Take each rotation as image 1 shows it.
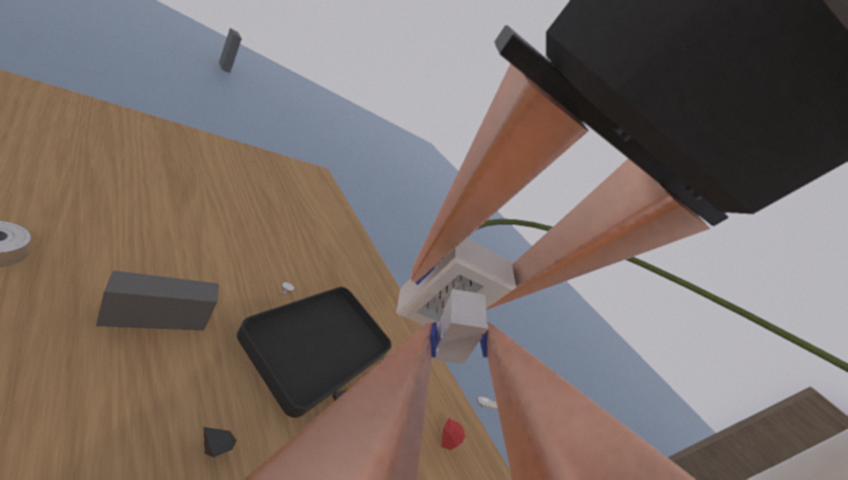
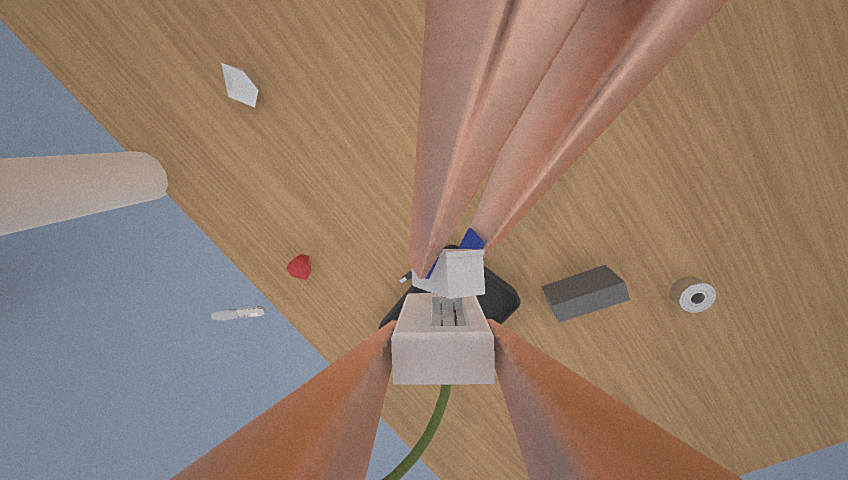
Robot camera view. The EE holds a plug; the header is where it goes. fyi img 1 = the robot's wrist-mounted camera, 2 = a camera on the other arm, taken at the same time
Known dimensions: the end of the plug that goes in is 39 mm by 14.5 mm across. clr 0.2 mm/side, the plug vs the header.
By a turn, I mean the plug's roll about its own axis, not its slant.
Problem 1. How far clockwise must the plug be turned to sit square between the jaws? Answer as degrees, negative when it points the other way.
-14
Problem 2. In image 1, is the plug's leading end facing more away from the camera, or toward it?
Away
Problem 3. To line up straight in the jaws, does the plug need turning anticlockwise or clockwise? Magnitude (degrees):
14° anticlockwise
